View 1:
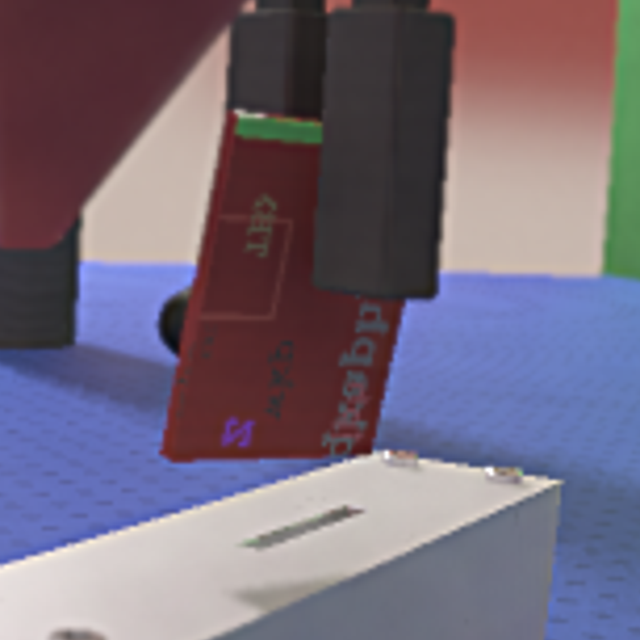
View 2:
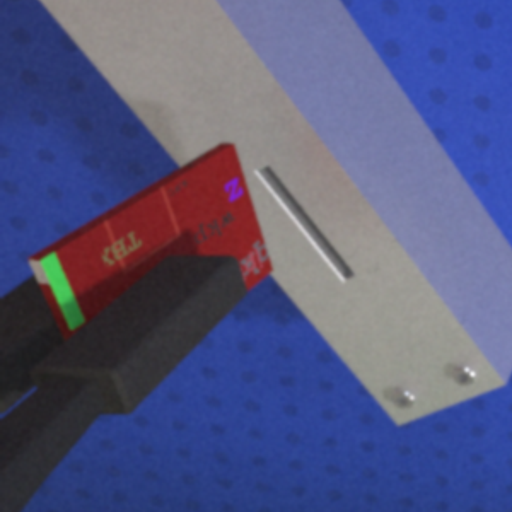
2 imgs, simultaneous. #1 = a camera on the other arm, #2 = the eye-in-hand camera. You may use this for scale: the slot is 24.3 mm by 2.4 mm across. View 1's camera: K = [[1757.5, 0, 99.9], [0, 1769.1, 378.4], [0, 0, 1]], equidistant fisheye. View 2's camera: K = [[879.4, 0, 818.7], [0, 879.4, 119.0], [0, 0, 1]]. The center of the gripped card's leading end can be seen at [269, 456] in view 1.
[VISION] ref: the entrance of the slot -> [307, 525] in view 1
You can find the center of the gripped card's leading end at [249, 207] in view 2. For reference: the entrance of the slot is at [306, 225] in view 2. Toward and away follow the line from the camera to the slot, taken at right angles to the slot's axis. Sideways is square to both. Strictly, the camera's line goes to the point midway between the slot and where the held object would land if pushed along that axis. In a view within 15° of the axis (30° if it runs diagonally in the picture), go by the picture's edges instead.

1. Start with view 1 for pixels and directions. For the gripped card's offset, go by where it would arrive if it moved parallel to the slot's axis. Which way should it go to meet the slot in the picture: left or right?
Right

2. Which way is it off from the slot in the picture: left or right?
Left

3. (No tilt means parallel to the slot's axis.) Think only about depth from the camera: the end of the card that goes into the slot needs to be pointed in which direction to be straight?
Toward the camera

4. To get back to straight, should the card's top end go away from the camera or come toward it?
Away

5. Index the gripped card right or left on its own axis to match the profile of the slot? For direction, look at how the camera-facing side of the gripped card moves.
right

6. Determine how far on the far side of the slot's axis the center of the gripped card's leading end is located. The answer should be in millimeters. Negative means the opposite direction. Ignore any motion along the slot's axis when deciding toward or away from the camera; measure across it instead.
-8

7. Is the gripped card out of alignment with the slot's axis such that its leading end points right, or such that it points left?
left

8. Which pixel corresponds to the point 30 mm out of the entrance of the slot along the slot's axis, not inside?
[329, 224]

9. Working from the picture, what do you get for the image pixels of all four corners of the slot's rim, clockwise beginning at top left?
[239, 544], [348, 505], [368, 508], [261, 548]

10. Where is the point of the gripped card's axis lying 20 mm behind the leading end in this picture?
[311, 252]

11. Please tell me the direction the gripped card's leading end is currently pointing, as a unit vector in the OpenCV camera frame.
[-0.17, 0.95, 0.27]

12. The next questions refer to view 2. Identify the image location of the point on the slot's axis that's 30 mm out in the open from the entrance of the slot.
[199, 334]

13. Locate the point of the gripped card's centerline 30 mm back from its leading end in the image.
[82, 326]

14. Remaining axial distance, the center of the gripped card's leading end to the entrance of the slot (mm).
8 mm

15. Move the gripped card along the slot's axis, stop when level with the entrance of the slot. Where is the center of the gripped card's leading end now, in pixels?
[277, 183]

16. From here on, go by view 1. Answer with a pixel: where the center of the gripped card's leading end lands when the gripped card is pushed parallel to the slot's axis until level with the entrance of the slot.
[262, 539]
